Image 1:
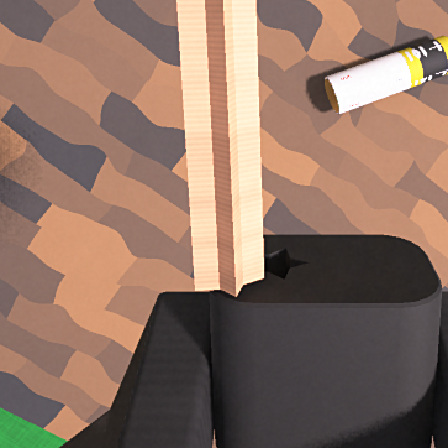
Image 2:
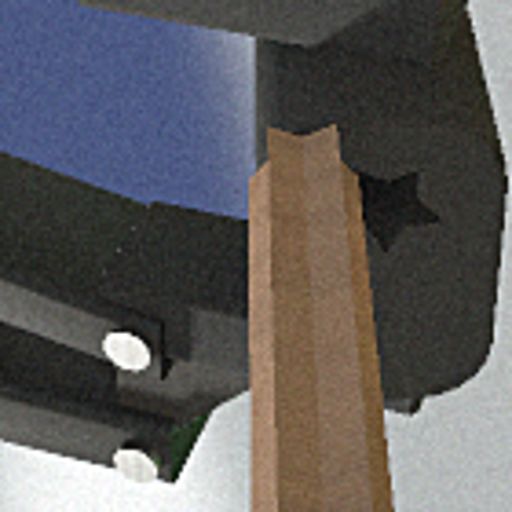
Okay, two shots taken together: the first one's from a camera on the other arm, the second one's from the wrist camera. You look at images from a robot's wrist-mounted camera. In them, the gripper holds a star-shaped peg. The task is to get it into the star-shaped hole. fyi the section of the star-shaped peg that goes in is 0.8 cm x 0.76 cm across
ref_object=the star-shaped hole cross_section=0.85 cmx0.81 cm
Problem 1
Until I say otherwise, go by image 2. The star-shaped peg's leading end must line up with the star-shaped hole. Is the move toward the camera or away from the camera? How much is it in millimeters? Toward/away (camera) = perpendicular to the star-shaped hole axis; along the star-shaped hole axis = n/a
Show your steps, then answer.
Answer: Image 2: leading end at [302, 162], star-shaped hole at [387, 207]
Image 1: leading end at [228, 280], star-shaped hole at [274, 262]
Let g be the gap along the axis, d the offset away from image 2's camera, and s the offset to the right in image 2
s ≈ -5.9 mm
In image 2 it looks -4.0 mm out along the axis: 0.62 g + 0.78 d + 0.03 s = -4.0
In image 1 it looks -1.8 mm out along the axis: 0.89 g + 0.02 d + 0.46 s = -1.8
Solving: g = 1.2 mm, d = -5.8 mm
So: Away, 5.8 mm

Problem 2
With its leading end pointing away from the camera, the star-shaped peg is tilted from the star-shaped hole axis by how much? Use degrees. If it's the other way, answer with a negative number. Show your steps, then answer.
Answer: If it were straight, the star-shaped peg would be seen about 36° from end-on
It's seen about 36° from end-on
Its tail end leans 36 - 36 = 0°
So: 0

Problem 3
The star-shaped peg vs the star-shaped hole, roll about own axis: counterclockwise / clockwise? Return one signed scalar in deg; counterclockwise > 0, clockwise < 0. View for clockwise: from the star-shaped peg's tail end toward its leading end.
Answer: 1
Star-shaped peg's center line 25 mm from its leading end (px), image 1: [217, 62]
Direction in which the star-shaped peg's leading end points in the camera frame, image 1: [0.01, 0.97, 0.22]
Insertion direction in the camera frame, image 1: [0.00, 0.98, 0.22]
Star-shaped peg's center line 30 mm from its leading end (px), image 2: [321, 474]
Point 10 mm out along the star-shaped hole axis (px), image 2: [398, 296]
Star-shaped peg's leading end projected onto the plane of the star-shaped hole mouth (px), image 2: [302, 153]
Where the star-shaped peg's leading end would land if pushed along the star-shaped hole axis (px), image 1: [228, 288]
